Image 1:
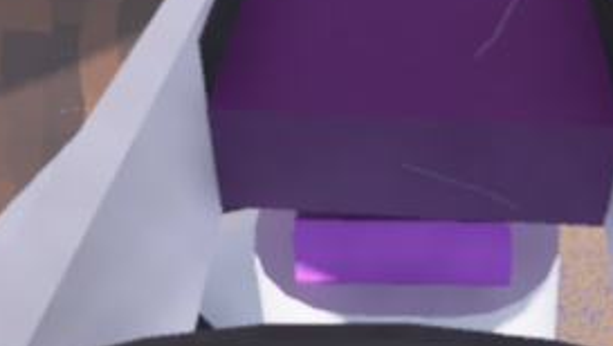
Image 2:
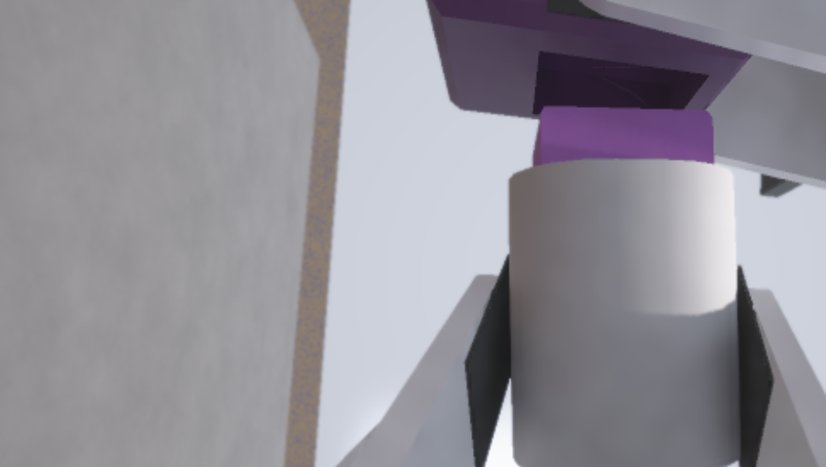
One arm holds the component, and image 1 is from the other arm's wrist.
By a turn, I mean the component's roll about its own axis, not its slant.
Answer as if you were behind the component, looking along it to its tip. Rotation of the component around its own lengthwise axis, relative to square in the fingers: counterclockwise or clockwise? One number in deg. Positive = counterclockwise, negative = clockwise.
-11

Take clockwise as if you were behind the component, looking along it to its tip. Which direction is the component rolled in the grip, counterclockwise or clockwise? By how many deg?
clockwise, 11°

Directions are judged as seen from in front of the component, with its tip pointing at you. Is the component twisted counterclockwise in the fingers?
yes
